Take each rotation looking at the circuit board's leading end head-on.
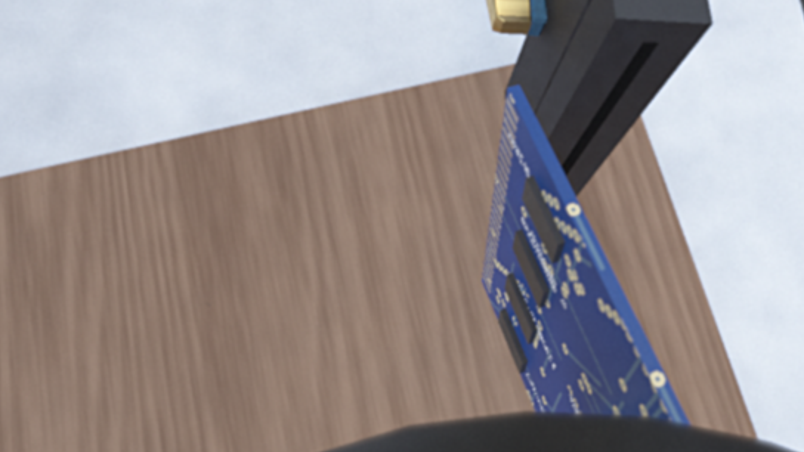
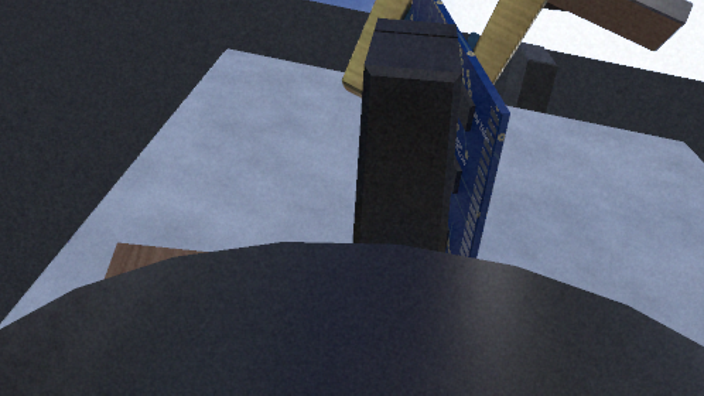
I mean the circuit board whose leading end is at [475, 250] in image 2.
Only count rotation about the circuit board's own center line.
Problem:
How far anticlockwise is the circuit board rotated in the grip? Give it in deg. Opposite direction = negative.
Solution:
14
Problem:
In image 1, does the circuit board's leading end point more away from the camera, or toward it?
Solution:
away
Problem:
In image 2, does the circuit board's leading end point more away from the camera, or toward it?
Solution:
toward
